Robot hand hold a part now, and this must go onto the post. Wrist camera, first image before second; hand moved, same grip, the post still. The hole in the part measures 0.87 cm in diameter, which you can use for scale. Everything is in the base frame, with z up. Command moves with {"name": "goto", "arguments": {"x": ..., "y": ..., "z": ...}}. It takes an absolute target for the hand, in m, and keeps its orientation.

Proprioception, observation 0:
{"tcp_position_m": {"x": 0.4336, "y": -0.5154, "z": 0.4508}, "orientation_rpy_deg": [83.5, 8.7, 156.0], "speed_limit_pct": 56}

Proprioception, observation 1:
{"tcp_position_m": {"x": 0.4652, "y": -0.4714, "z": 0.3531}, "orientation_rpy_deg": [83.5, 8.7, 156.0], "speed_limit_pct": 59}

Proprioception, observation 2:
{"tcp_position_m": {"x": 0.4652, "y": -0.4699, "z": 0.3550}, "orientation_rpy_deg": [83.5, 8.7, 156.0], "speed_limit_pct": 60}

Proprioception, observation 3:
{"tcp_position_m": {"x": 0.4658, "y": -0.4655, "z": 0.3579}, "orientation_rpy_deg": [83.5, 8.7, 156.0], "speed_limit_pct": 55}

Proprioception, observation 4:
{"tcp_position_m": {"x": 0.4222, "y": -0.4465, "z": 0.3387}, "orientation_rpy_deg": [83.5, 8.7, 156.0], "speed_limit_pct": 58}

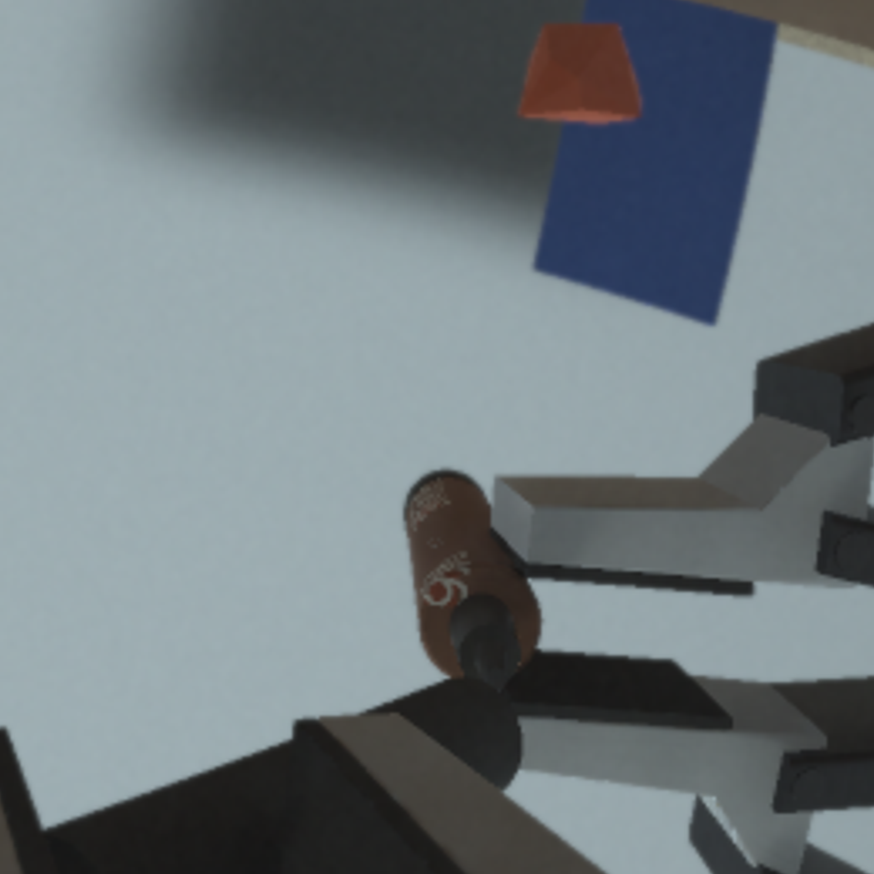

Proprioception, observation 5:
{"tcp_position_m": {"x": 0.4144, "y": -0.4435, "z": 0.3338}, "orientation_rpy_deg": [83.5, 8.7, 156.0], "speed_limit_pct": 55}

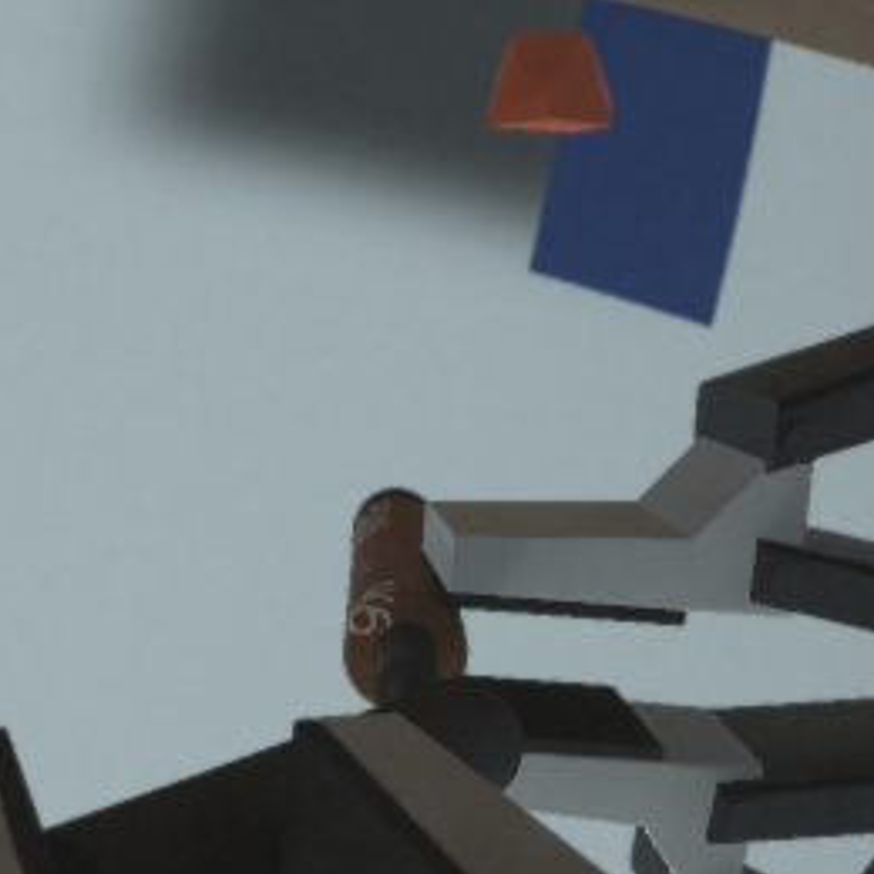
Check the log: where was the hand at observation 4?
{"x": 0.4222, "y": -0.4465, "z": 0.3387}
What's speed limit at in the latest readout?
55%
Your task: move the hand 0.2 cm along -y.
{"name": "goto", "arguments": {"x": 0.4144, "y": -0.4455, "z": 0.3338}}
